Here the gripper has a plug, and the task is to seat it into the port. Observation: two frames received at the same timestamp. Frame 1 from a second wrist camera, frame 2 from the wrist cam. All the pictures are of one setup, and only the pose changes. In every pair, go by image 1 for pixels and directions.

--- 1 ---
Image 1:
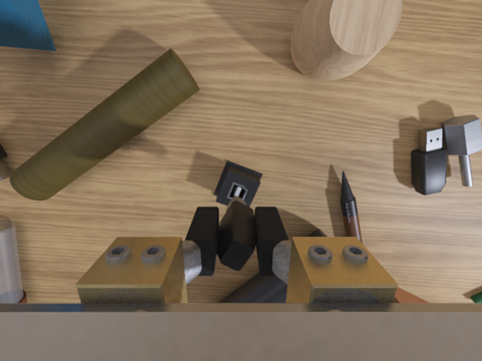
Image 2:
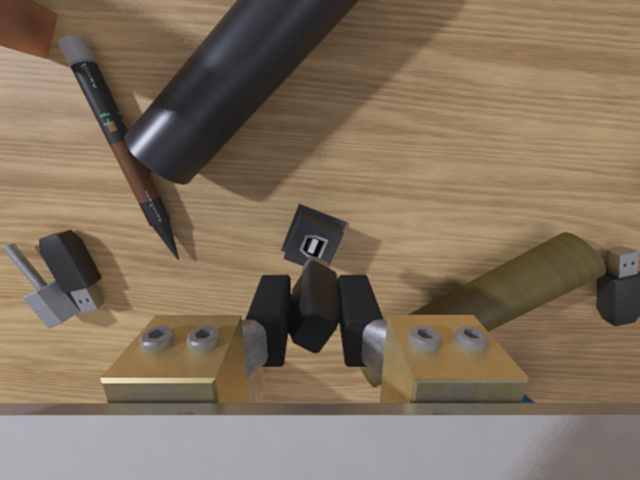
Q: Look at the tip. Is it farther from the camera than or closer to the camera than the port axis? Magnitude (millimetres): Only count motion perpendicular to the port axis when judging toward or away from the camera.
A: Closer, 1.1 mm
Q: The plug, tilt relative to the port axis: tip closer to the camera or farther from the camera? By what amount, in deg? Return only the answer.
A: 0°
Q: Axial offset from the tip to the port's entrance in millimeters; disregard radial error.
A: 17.6 mm

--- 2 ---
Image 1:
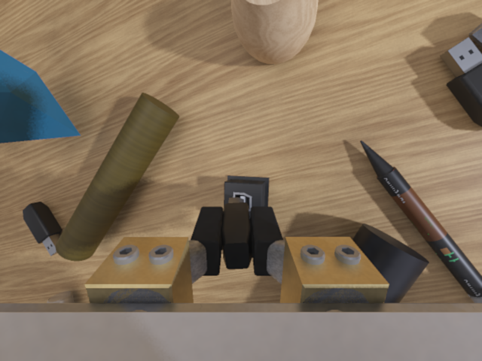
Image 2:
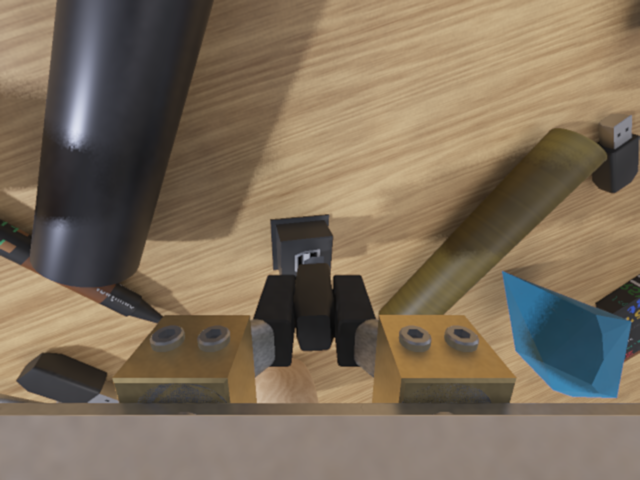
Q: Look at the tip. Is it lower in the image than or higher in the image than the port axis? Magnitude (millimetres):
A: Lower, 0.2 mm
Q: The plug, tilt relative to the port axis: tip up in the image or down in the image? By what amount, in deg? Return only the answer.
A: Up, 13°
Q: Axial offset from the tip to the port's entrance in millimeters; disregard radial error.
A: 3.6 mm

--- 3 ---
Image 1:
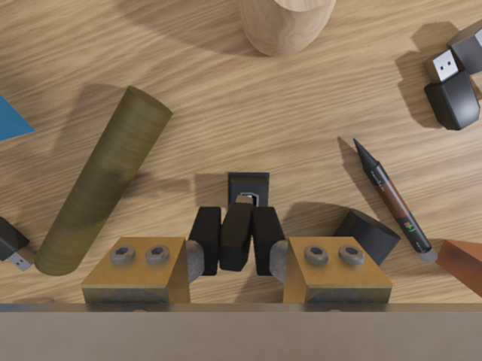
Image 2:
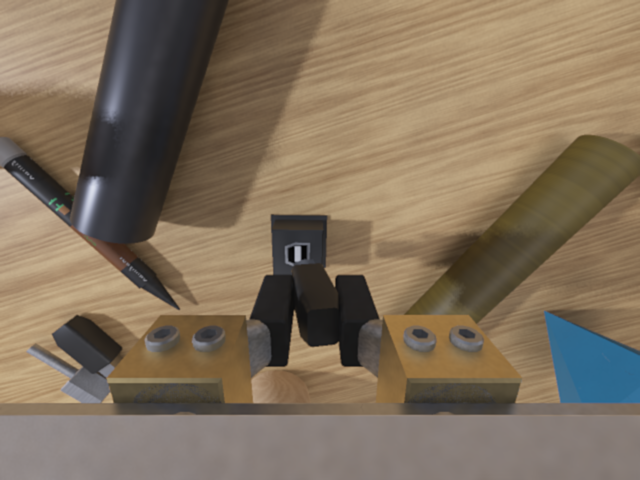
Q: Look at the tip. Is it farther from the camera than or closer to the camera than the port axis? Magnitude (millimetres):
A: Closer, 3.0 mm
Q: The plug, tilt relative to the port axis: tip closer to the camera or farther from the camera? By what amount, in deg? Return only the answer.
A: Closer, 5°
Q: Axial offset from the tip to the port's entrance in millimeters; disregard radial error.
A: 7.4 mm

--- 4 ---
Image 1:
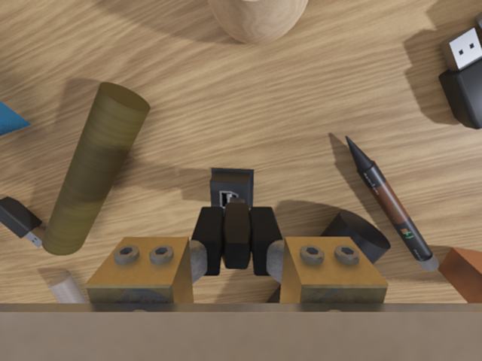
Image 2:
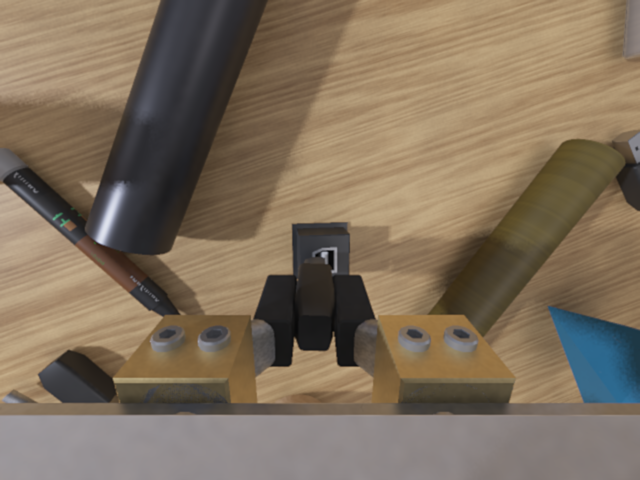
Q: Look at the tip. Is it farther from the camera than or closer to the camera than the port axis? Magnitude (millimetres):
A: Closer, 1.6 mm
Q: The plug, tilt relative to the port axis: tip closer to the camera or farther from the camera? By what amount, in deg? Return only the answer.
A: Farther, 7°
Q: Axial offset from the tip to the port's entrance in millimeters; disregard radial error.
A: 4.8 mm

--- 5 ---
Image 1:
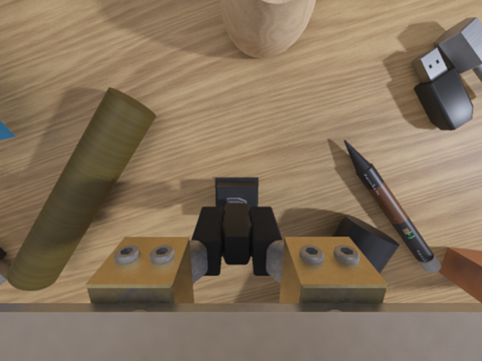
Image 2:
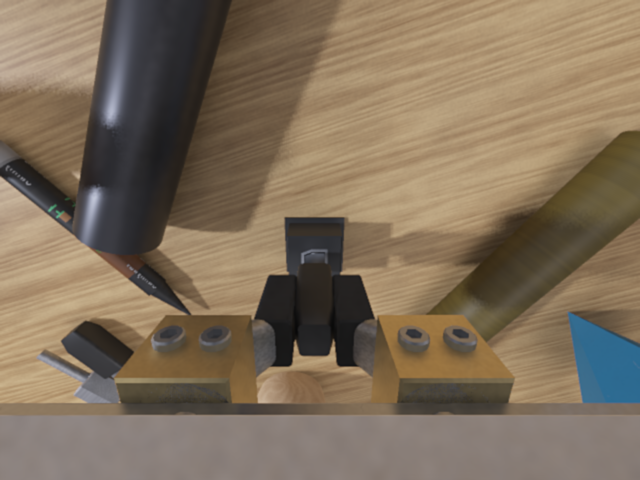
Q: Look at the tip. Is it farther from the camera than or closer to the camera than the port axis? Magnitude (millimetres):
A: 0.0 mm
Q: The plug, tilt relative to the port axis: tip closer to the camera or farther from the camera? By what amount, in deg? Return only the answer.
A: 0°
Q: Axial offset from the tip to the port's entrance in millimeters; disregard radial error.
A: 0.6 mm
